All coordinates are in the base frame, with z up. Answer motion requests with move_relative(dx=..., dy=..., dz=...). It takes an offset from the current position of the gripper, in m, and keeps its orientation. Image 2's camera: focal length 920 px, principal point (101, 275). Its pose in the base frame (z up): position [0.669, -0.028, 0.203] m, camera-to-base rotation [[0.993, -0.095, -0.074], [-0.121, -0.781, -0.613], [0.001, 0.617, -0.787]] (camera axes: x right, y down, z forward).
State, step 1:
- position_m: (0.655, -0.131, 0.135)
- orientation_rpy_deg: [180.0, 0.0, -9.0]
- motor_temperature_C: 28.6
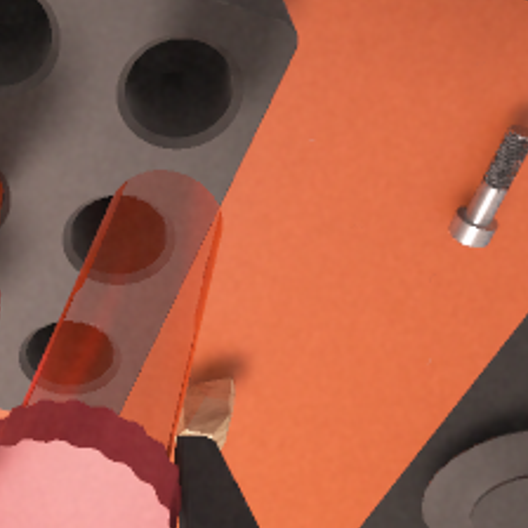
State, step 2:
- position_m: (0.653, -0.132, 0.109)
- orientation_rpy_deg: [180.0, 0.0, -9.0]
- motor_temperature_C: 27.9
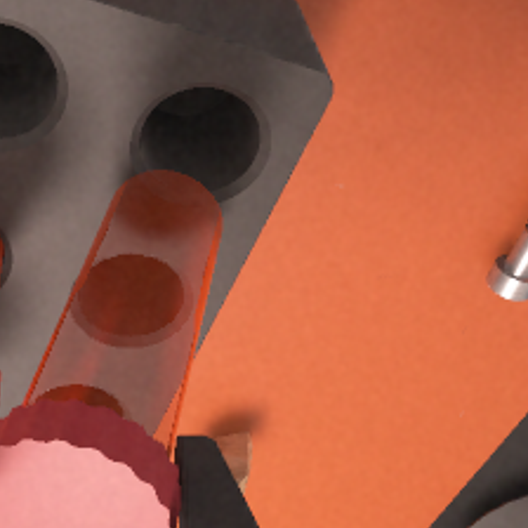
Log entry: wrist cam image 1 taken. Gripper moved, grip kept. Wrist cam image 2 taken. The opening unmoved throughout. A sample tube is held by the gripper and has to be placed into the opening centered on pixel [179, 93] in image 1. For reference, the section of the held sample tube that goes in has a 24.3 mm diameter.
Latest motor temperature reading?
27.9 C

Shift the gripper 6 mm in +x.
move_relative(dx=0.006, dy=0.000, dz=0.000)
